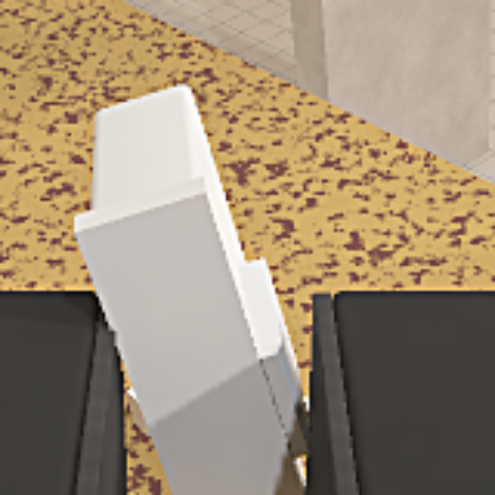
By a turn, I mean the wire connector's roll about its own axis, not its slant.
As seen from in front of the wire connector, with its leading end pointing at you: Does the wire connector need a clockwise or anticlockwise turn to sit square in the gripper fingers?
anticlockwise
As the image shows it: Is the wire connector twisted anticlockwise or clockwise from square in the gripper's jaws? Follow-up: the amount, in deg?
anticlockwise, 17 degrees
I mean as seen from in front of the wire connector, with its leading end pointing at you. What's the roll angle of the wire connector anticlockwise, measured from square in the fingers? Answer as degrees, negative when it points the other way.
-17
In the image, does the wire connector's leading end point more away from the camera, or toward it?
away
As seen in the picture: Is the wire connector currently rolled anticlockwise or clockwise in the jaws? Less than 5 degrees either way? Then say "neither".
anticlockwise
